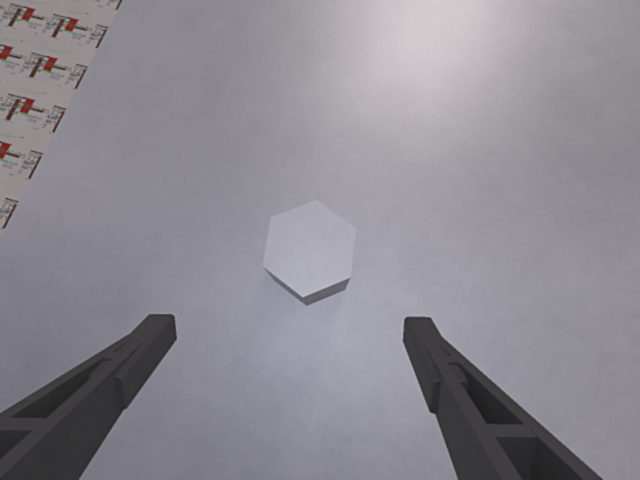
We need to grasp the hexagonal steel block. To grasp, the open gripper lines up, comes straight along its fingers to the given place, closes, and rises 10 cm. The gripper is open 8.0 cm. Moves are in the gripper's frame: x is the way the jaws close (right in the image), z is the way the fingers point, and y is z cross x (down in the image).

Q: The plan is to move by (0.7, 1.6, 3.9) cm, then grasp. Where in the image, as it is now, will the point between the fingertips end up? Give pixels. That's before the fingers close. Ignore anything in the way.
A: (312, 318)

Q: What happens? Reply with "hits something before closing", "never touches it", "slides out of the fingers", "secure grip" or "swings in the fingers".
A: never touches it
